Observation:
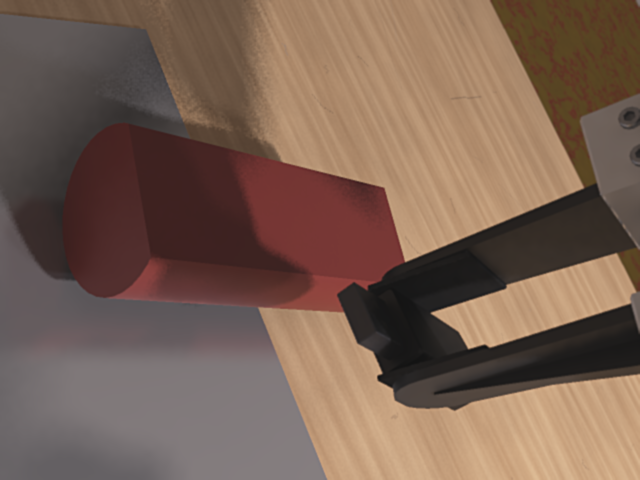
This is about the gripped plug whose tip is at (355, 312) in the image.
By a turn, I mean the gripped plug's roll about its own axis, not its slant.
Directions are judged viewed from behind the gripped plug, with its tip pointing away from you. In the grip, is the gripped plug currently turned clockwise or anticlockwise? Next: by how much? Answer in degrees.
17.2 deg clockwise
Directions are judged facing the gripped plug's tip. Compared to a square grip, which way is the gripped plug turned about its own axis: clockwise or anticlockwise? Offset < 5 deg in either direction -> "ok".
anticlockwise
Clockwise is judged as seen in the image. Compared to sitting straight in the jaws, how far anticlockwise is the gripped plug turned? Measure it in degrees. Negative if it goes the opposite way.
17.2
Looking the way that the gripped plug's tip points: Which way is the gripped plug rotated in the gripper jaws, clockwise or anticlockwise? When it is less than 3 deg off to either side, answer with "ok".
clockwise
